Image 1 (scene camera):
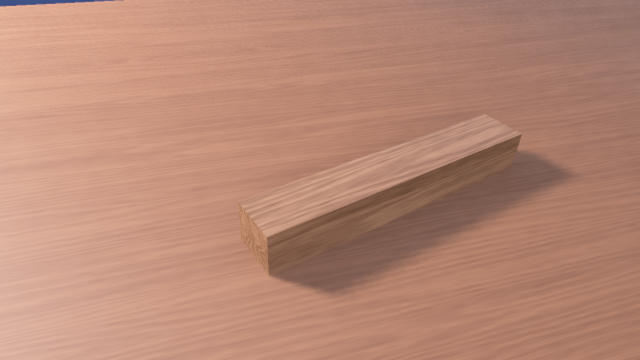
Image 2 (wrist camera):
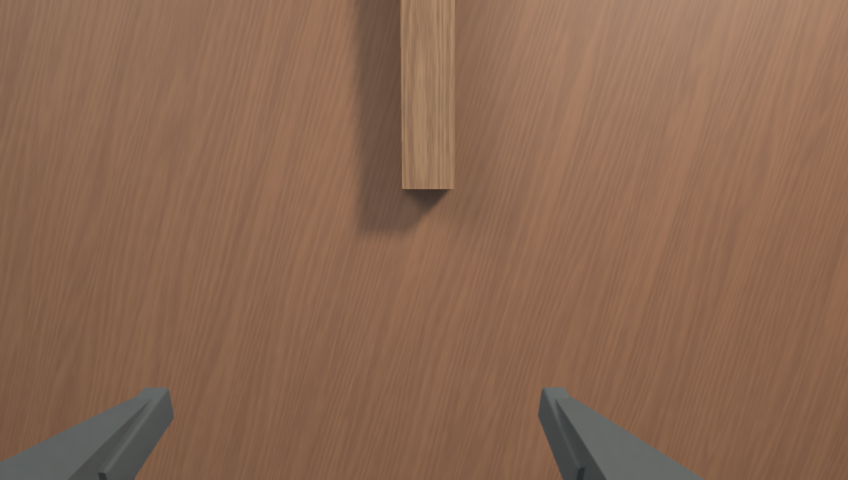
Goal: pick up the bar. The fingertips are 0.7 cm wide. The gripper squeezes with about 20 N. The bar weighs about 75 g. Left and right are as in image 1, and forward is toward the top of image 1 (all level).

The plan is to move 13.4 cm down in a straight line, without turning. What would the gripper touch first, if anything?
Nothing
